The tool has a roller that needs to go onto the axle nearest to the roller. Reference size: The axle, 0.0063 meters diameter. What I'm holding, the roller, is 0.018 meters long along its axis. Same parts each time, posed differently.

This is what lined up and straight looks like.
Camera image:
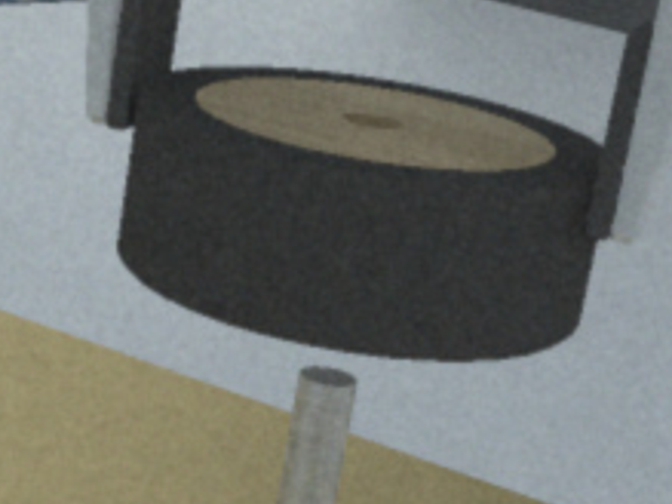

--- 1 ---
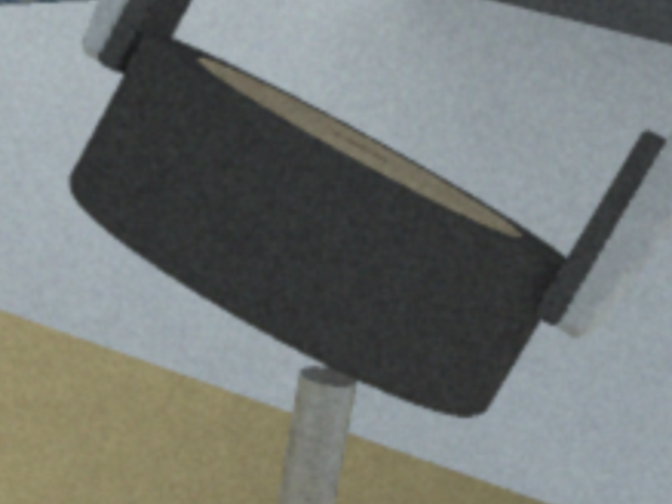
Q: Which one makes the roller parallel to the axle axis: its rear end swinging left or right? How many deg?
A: left, 20 degrees
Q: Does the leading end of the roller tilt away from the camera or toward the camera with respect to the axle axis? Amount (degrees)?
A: toward, 8 degrees
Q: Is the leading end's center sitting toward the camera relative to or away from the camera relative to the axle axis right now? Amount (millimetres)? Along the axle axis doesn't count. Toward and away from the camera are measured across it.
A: toward, 7.2 mm
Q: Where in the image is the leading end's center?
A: [273, 298]
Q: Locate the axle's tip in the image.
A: [328, 376]

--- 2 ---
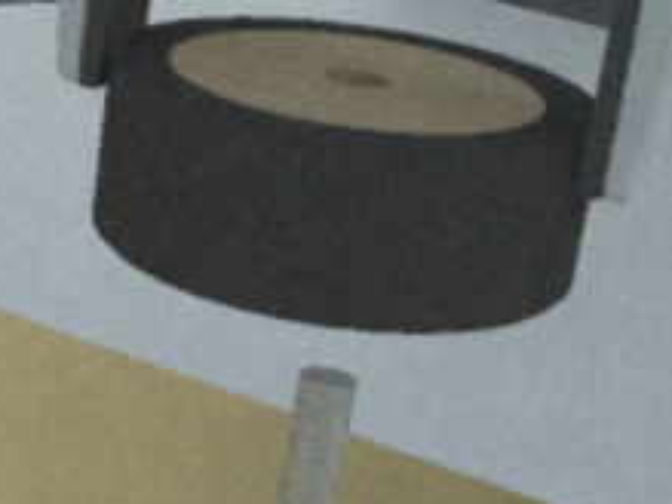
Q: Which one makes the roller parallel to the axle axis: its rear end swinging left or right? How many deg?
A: right, 1 degree
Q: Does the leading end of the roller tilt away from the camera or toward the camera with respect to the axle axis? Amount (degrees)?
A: away, 3 degrees
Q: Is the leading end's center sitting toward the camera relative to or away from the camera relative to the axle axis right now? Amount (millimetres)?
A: toward, 7.2 mm
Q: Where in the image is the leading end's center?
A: [328, 247]
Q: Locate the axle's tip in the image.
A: [328, 376]

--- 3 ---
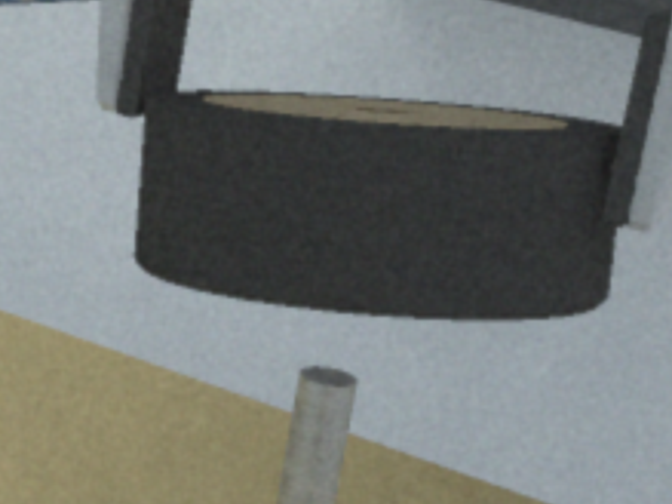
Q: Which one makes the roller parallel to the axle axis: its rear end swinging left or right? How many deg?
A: right, 5 degrees
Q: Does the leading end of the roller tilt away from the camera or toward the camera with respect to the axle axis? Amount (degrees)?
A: toward, 8 degrees
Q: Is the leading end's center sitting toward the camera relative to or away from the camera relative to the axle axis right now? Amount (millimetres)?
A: toward, 2.4 mm
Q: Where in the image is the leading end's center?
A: [367, 281]
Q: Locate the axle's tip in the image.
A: [328, 376]

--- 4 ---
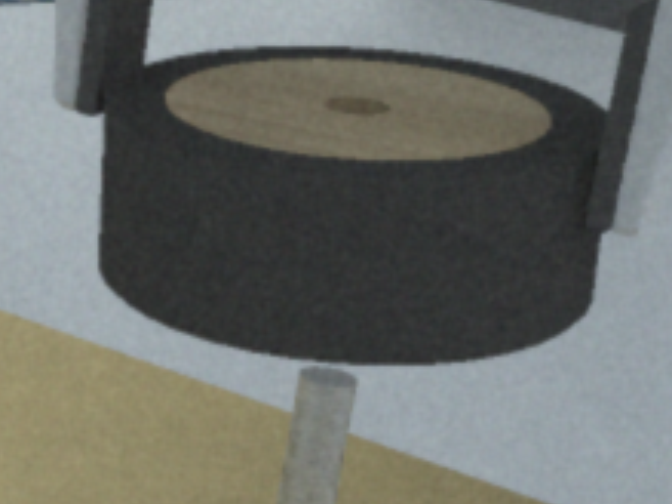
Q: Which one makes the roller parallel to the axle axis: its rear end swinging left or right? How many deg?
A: right, 5 degrees
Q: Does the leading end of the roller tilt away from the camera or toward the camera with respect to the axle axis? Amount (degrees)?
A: away, 4 degrees
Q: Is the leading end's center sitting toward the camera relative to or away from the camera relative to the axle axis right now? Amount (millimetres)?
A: toward, 12.3 mm
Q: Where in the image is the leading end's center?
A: [341, 278]
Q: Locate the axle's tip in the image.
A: [328, 376]

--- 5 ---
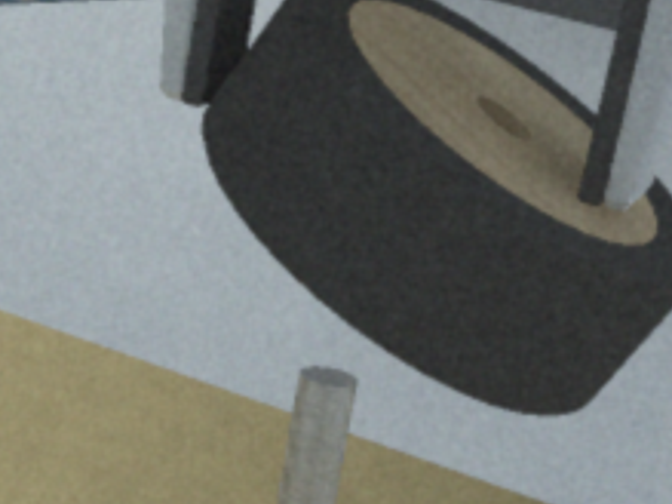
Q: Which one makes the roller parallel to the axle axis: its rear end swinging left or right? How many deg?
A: left, 26 degrees
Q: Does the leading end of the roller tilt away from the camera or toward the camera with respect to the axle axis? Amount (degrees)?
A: away, 8 degrees
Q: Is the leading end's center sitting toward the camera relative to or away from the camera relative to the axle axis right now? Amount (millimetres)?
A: toward, 5.7 mm
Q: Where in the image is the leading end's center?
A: [396, 252]
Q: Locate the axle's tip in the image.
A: [328, 376]

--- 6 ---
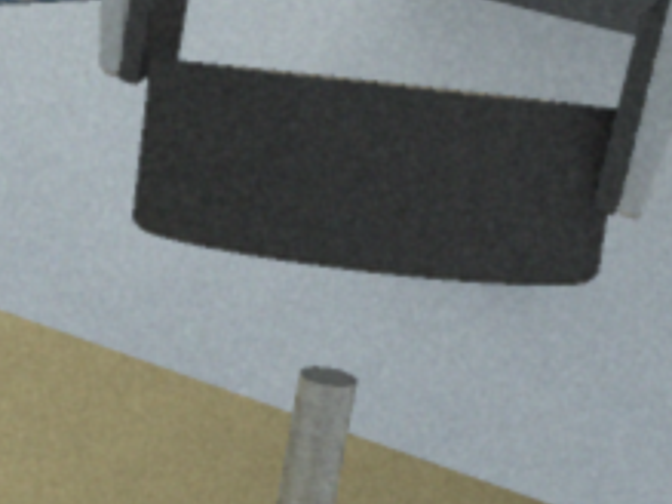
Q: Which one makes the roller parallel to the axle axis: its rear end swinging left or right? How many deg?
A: right, 3 degrees
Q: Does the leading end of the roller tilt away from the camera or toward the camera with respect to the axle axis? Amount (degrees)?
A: toward, 10 degrees
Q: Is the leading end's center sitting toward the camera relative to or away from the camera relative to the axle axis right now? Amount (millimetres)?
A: away, 1.2 mm
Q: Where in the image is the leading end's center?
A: [361, 251]
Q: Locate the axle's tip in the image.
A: [328, 376]
